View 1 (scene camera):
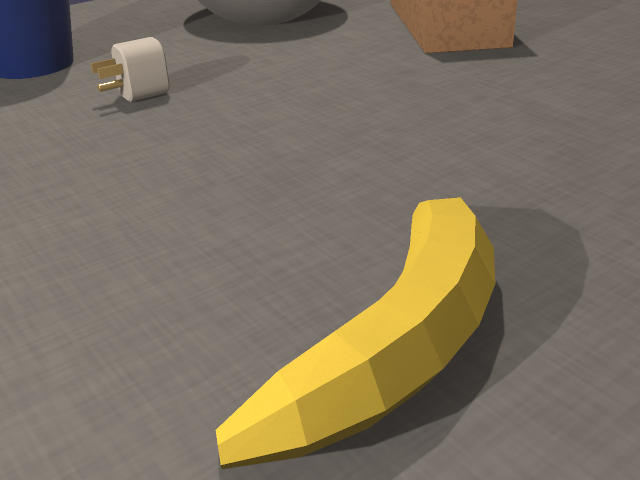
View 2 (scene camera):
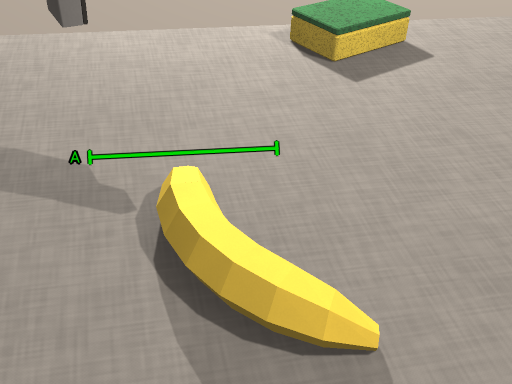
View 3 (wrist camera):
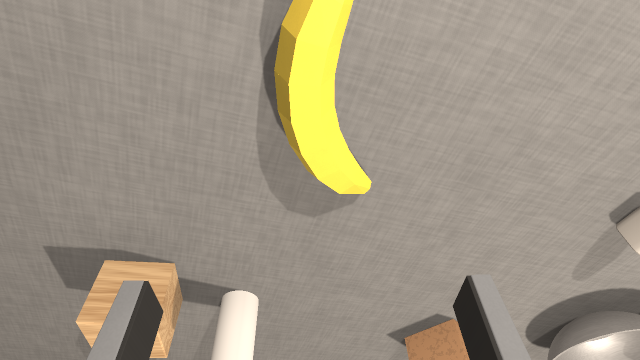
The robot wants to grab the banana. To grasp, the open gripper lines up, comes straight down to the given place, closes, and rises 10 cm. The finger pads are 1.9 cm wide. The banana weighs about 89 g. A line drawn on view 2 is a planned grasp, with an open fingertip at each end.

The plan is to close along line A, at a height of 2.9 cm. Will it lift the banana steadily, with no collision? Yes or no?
No
